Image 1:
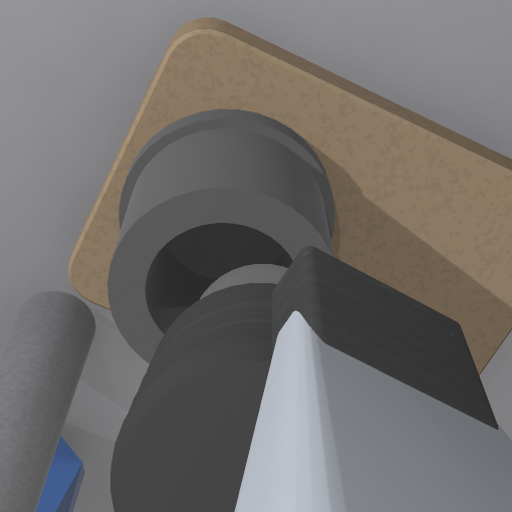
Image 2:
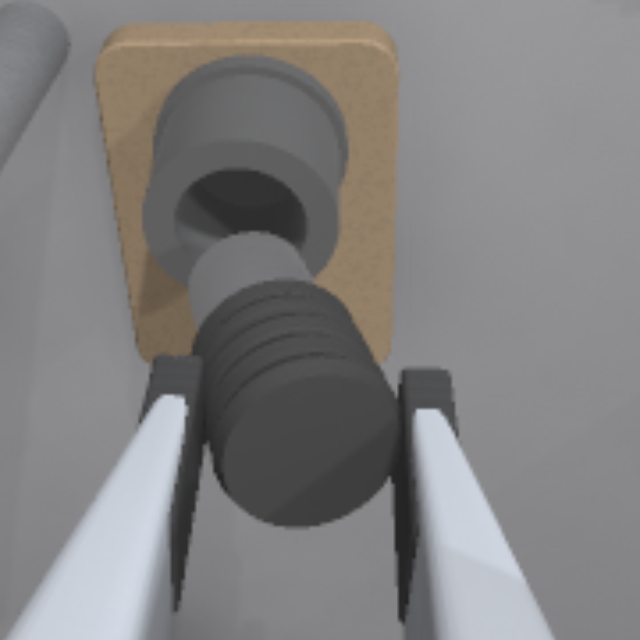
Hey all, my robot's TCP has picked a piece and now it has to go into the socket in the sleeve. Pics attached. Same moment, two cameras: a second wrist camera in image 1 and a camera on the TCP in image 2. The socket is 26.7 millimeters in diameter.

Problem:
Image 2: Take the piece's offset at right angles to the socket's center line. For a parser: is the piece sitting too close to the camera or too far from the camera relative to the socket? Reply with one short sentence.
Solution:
It is too far from the camera.
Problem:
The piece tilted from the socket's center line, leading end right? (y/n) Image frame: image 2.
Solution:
no
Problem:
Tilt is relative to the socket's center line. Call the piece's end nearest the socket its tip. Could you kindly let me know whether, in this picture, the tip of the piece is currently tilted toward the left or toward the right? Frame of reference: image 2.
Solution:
The tip is tilted toward the left.
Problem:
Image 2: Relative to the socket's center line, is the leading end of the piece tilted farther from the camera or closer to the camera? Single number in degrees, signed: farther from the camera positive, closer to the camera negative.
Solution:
+12
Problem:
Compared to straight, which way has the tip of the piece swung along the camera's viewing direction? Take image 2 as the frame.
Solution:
Away from the camera
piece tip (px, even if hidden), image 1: (263, 334)
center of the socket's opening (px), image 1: (223, 292)
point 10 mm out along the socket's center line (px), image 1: (221, 325)
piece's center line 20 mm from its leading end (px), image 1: (260, 376)
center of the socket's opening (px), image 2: (240, 225)
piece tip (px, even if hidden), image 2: (247, 284)
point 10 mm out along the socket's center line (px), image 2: (236, 255)
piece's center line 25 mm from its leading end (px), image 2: (273, 350)
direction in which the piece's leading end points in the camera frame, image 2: [-0.24, -0.39, 0.89]
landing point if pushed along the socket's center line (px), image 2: (251, 252)
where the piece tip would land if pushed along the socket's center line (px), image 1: (262, 299)
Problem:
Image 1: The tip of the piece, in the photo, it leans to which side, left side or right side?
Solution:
right
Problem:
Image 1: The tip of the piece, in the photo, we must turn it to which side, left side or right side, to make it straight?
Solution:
left
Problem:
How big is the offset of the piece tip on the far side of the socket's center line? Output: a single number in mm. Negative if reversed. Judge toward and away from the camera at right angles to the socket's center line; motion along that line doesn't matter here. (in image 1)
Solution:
+1
